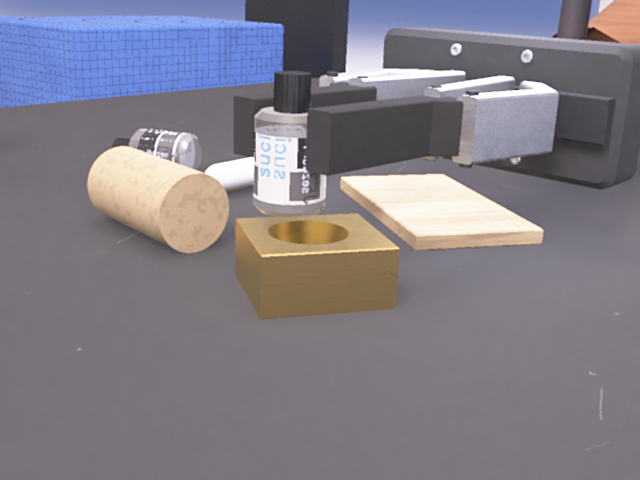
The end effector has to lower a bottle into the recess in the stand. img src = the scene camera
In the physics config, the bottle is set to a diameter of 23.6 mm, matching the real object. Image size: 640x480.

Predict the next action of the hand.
Shift the bottle 6.7 mm right. Then slide it straight in.
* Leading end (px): (288, 209)
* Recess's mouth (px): (308, 231)
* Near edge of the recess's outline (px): (308, 244)
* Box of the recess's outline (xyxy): [267, 220, 349, 244]
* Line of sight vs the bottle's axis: 75°
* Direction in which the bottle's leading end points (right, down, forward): [-0.04, 0.95, 0.30]
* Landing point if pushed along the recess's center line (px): (288, 231)
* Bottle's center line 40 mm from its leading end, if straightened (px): (292, 87)
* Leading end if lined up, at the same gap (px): (309, 210)
